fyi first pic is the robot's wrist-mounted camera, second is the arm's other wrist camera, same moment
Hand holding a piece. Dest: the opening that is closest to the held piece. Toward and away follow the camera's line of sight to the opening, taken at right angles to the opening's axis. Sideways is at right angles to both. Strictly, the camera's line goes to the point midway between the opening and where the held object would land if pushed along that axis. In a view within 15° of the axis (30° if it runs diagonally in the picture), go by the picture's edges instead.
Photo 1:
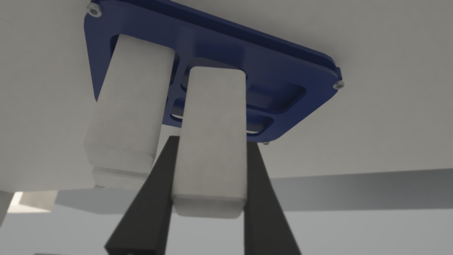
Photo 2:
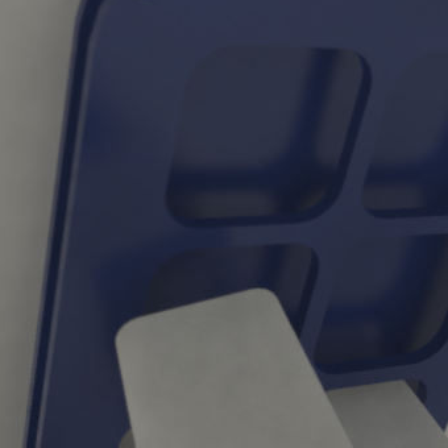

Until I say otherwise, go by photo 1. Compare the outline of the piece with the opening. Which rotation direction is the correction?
Clockwise

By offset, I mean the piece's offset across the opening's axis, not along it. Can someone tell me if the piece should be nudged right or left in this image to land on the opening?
It should be nudged left.

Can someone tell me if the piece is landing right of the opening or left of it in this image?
It's landing right of it.

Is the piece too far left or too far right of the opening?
right

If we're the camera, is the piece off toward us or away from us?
toward us

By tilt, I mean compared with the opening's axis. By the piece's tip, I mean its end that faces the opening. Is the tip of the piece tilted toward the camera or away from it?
away

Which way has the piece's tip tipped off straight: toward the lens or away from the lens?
Away from the lens, by 5°.
